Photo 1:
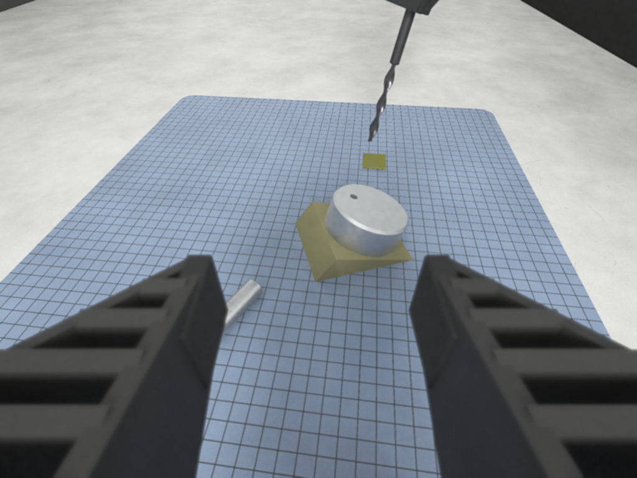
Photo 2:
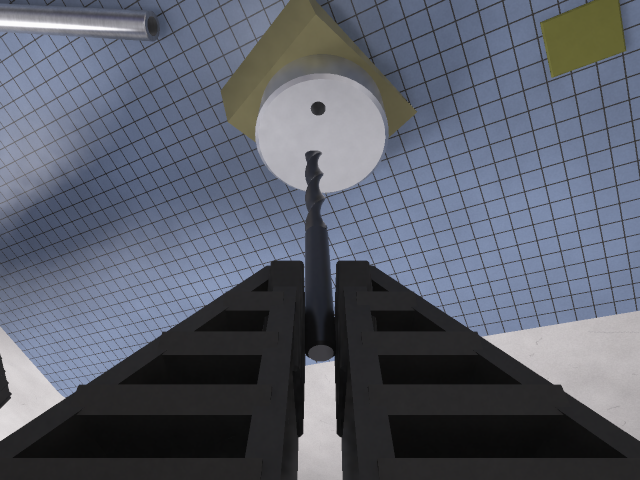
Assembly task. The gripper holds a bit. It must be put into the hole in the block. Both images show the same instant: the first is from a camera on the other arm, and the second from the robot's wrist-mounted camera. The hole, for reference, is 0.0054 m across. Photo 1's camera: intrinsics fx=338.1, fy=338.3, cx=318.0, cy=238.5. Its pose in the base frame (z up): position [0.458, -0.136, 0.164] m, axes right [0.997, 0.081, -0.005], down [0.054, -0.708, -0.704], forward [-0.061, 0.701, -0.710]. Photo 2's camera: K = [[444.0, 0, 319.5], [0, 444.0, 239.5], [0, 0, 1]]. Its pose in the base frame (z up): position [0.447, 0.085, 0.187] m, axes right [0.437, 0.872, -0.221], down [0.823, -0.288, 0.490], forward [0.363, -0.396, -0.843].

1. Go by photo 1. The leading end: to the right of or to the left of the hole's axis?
Left

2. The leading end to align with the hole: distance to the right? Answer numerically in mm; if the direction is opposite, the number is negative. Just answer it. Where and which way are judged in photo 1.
4

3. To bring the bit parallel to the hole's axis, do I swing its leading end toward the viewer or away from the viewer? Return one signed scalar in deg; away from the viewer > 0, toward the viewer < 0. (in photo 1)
3

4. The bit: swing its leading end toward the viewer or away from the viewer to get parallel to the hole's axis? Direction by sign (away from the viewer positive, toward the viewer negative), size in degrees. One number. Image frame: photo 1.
3
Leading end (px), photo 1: (369, 140)
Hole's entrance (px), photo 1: (353, 196)
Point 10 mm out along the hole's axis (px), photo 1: (359, 183)
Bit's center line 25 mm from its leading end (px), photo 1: (384, 94)
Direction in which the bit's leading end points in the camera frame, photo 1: [-0.21, 0.79, 0.58]
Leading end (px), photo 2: (313, 153)
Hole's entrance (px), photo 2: (318, 108)
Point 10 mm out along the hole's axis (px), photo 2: (318, 121)
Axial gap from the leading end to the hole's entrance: 37 mm
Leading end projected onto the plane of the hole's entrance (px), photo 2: (314, 98)
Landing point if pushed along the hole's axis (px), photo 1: (347, 194)

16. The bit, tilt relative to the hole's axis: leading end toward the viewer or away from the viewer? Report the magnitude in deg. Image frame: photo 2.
Away, 6°

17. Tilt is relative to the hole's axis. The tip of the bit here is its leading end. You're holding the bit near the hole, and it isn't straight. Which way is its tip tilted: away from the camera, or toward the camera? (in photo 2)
away
